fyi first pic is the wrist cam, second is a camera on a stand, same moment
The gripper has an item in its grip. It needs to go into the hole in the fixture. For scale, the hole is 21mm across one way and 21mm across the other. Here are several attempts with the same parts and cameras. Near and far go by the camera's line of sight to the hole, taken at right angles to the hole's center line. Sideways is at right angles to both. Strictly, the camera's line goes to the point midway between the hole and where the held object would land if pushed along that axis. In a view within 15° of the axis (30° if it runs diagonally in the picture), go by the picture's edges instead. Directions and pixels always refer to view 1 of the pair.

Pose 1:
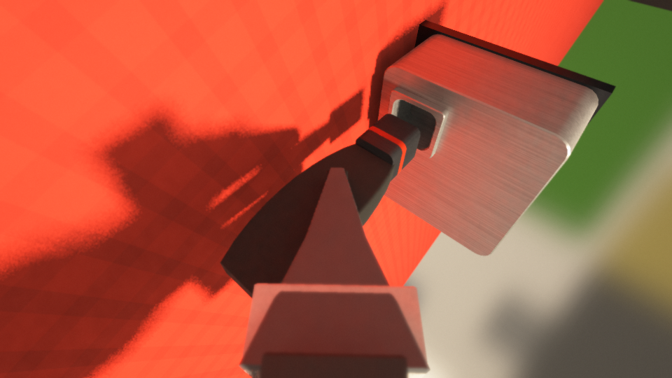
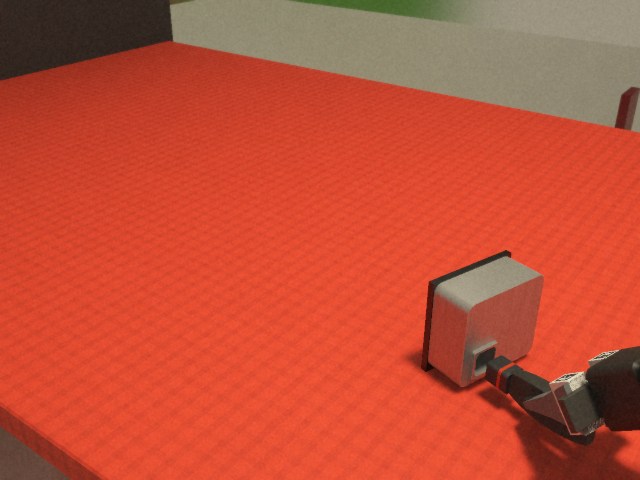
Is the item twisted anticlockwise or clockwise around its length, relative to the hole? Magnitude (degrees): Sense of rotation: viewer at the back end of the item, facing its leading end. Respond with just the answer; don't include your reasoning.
0 degrees
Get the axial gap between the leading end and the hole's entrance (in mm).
8.8

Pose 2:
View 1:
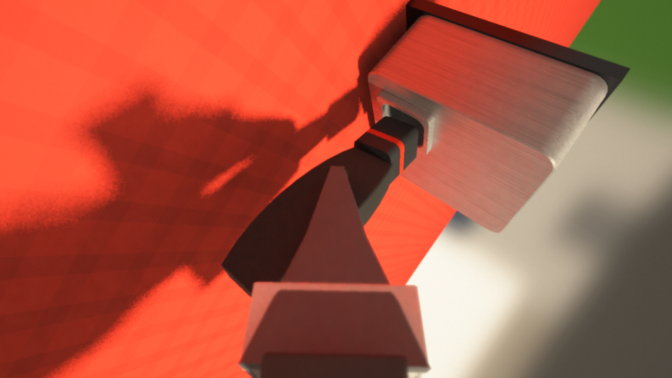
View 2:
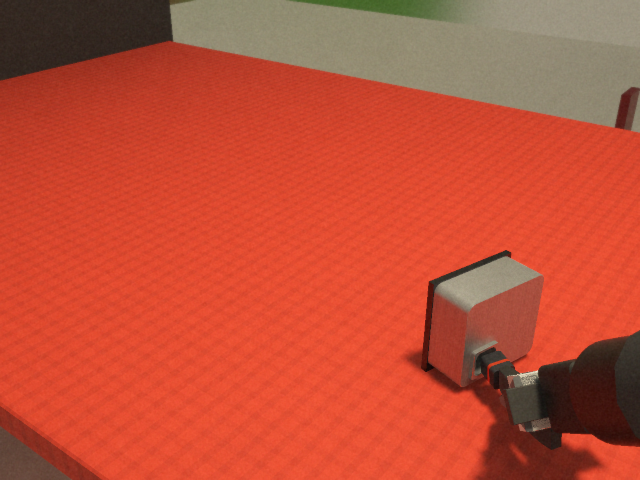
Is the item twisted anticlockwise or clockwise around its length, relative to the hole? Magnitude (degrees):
8 degrees anticlockwise
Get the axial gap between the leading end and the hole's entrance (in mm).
4.3

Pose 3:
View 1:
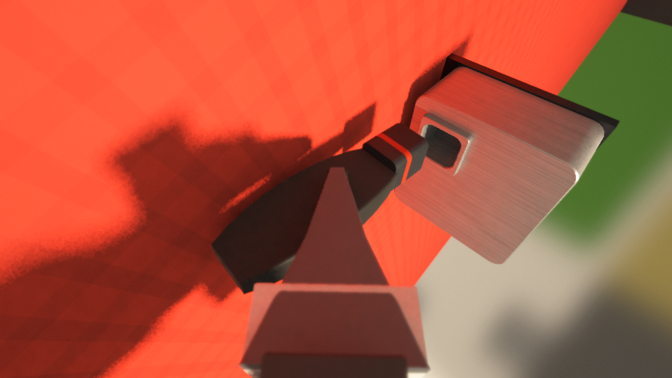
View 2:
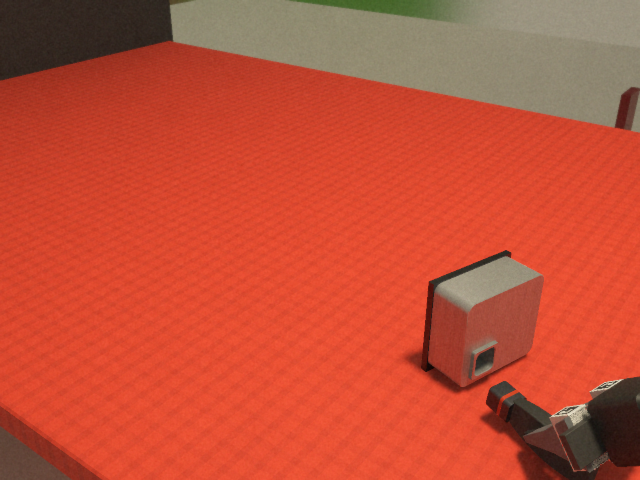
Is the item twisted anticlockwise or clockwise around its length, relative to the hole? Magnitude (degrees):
0 degrees
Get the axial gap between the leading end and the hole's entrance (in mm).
27.8

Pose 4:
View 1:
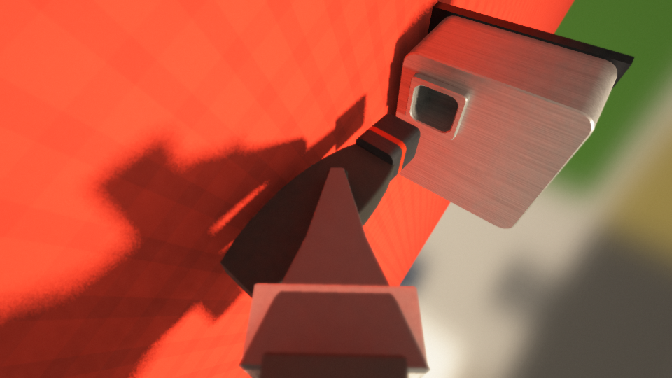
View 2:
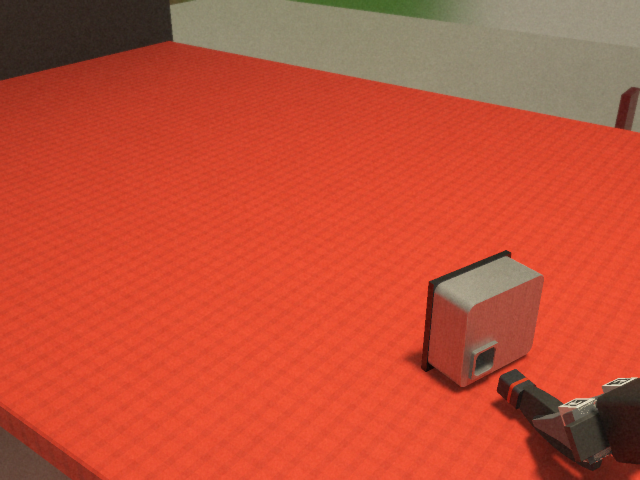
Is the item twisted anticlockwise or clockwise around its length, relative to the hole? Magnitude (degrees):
0 degrees
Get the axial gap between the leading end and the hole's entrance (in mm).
22.3

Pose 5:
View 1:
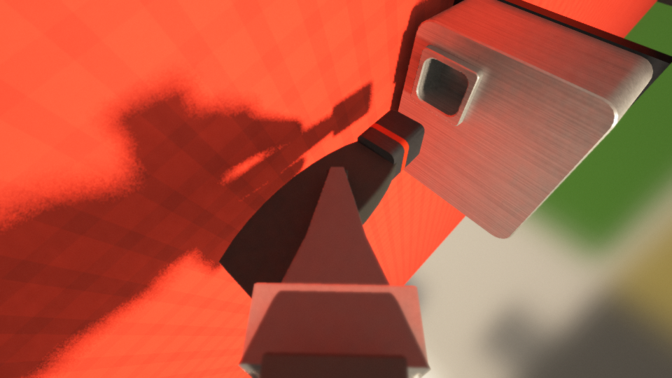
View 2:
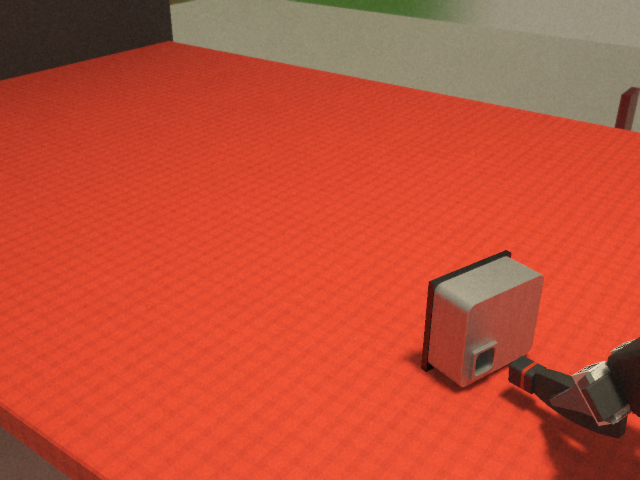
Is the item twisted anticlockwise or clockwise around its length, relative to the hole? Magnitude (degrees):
2 degrees anticlockwise
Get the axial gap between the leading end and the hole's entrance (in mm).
19.6
